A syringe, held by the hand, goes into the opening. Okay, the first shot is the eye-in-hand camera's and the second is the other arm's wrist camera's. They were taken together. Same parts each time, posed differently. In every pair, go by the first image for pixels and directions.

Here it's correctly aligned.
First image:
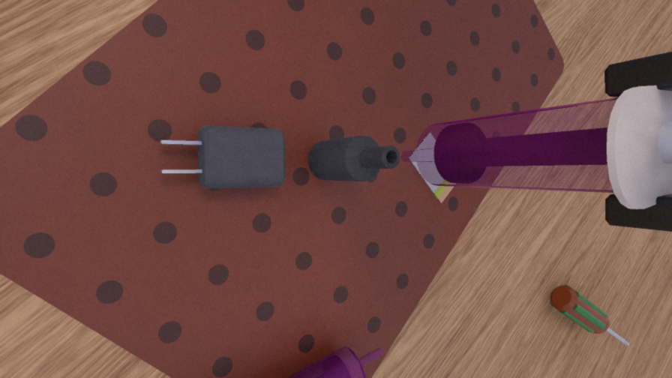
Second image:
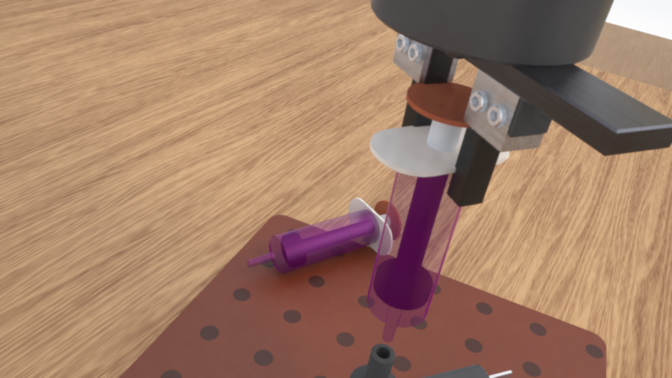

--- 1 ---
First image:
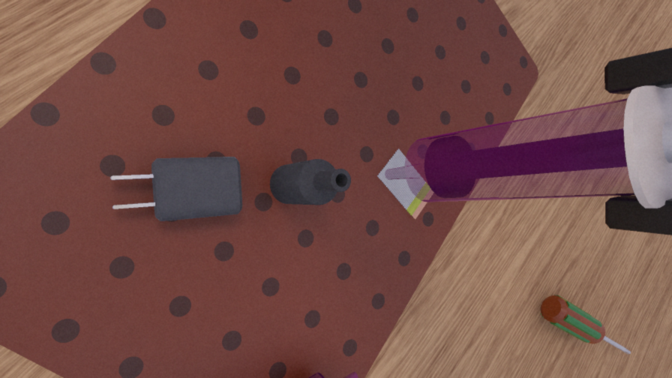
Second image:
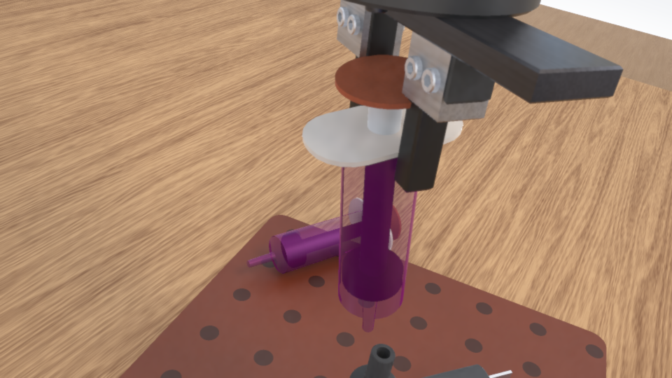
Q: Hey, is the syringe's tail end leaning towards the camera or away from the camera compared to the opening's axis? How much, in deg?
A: away, 8.0 degrees
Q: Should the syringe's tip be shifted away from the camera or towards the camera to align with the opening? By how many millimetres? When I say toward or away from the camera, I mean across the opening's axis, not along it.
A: towards, 11.0 mm
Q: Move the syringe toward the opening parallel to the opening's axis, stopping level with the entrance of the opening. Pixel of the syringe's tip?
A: (362, 176)
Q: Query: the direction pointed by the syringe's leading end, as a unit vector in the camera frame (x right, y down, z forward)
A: [-0.61, 0.05, 0.79]

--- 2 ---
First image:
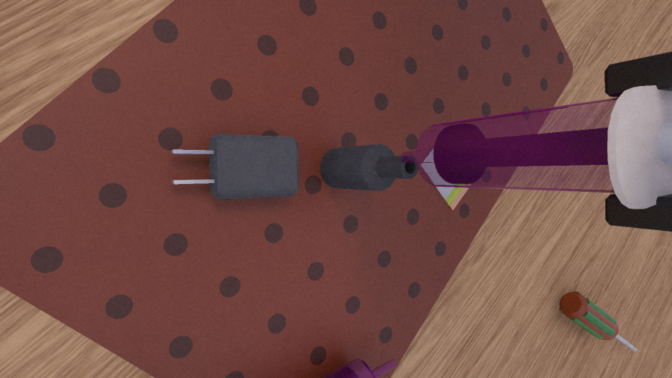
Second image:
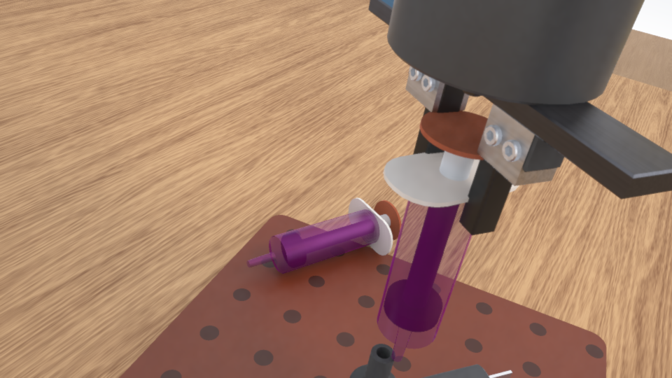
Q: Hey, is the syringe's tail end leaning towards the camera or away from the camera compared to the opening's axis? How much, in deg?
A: towards, 0.2 degrees
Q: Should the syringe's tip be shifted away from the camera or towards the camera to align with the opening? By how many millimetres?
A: away, 3.9 mm
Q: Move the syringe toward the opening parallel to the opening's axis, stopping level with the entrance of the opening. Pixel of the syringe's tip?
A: (403, 157)
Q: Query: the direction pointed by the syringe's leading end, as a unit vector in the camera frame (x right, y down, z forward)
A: [-0.52, -0.03, 0.86]
